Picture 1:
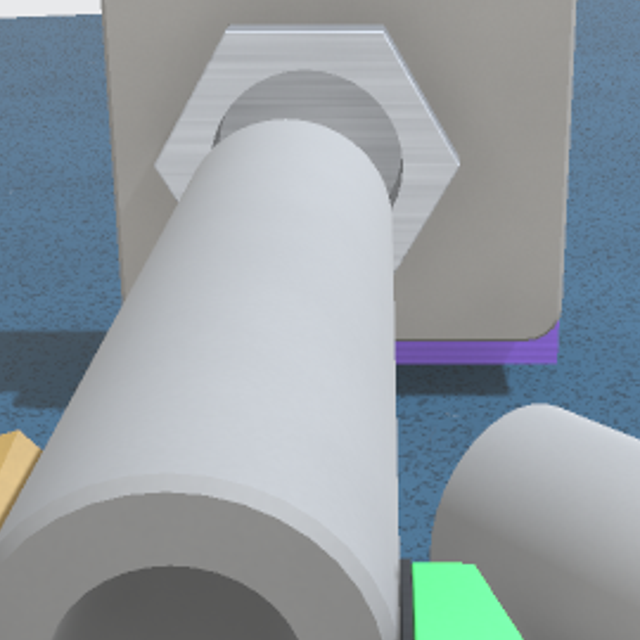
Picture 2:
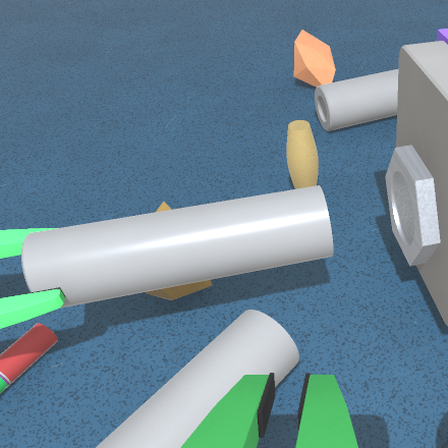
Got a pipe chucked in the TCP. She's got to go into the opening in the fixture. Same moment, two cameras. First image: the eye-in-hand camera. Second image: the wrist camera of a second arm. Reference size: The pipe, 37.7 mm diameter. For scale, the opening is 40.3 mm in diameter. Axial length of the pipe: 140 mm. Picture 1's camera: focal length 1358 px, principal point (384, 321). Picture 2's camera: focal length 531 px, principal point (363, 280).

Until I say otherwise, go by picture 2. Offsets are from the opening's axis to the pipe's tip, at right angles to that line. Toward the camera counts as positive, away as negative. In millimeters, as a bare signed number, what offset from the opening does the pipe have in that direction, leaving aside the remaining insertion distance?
-1.0

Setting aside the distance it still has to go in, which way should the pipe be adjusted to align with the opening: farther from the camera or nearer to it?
Nearer
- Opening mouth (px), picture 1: (306, 166)
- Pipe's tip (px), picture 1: (288, 222)
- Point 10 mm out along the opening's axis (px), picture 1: (304, 177)
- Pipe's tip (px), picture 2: (325, 221)
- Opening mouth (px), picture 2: (402, 208)
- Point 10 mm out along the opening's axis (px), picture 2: (384, 211)
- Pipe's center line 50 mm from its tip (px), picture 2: (229, 238)
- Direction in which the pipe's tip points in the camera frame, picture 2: [0.97, -0.19, 0.18]
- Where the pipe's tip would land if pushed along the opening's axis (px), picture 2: (401, 207)
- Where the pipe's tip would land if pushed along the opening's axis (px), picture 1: (301, 166)
